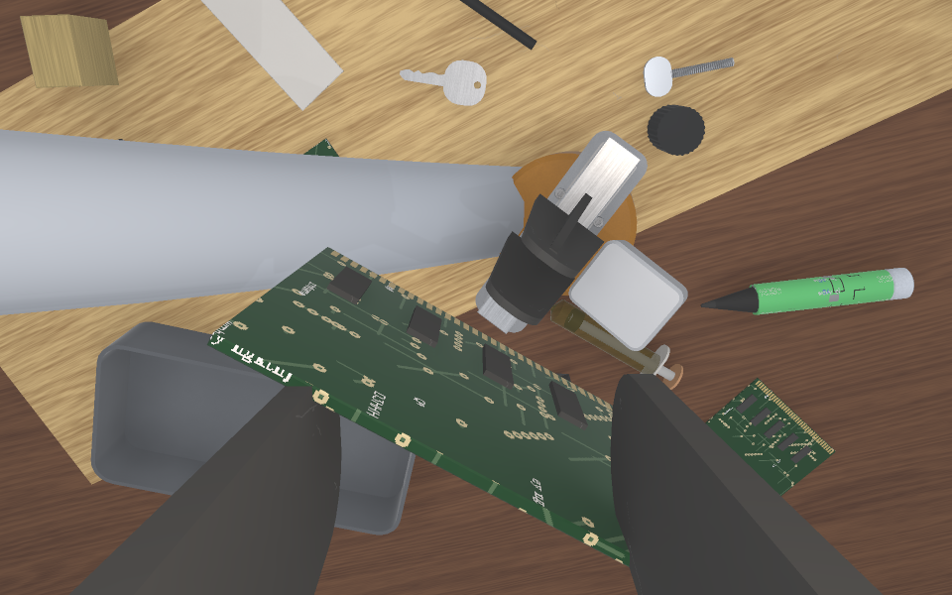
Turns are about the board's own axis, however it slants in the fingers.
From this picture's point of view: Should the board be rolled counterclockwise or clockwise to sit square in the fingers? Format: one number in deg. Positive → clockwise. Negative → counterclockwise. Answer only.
-30
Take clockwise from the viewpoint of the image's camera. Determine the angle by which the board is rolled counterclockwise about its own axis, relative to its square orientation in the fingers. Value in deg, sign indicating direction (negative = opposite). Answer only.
-30
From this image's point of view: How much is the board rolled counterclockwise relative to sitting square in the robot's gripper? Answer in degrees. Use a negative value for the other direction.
-30
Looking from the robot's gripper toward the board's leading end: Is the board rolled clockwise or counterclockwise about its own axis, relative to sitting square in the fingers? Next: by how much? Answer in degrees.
clockwise, 30°
